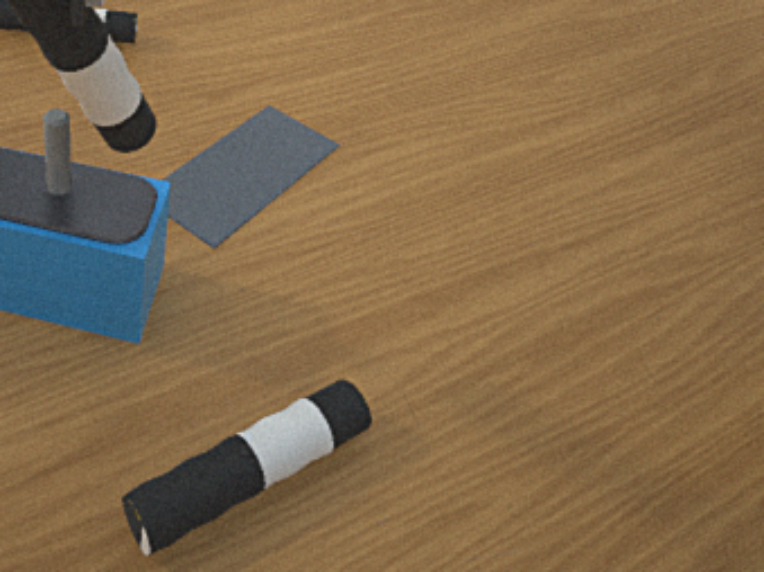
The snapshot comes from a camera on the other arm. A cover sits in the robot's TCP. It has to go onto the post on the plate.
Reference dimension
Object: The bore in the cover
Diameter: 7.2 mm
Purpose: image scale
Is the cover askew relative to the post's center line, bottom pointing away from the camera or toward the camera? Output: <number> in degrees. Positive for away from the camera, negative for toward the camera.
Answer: 16
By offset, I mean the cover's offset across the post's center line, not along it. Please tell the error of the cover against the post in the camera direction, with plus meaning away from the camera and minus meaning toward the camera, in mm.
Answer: -9.7 mm
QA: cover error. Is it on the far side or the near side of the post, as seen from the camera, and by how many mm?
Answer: Near side, 9.7 mm
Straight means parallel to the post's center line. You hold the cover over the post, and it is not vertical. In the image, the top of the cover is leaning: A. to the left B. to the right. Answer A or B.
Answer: A
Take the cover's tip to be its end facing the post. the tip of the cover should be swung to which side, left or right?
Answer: left
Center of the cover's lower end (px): [130, 129]
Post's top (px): [56, 114]
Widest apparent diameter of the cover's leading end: 56 px
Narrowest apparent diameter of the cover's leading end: 43 px
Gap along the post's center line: 3.0 mm
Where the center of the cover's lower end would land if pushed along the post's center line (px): [130, 139]
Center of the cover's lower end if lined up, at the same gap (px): [56, 104]
